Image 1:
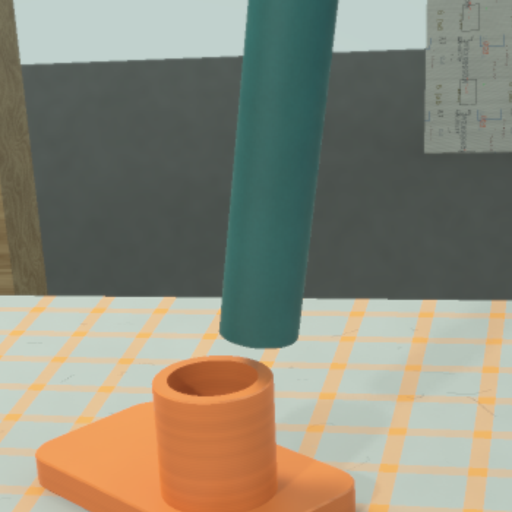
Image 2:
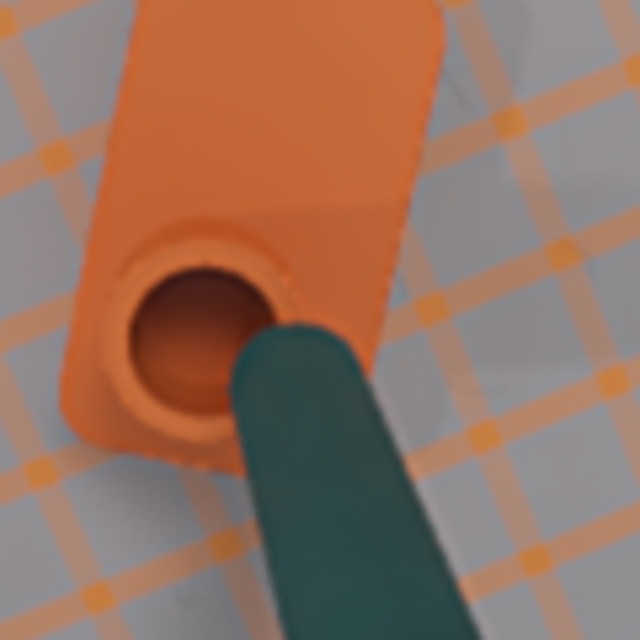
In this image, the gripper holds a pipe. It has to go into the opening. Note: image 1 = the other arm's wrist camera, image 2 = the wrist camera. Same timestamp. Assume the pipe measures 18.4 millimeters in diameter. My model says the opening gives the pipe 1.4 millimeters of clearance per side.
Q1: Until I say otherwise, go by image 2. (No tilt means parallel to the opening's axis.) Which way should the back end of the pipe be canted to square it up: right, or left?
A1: It should be canted left.

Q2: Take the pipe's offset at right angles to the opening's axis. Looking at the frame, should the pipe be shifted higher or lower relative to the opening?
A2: Higher

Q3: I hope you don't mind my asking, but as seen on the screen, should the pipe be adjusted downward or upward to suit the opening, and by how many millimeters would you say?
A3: Upward, 5.0 mm

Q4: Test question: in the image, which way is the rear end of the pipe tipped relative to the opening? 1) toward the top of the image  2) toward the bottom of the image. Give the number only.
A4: 2

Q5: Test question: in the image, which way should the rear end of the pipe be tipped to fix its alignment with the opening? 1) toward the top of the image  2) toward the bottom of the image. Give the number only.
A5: 1

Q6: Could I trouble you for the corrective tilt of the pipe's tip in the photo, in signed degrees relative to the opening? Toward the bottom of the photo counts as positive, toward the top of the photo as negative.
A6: +7°

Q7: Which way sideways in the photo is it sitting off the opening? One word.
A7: right

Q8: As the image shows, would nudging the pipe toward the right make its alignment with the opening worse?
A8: Yes

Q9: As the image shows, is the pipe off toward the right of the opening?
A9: Yes
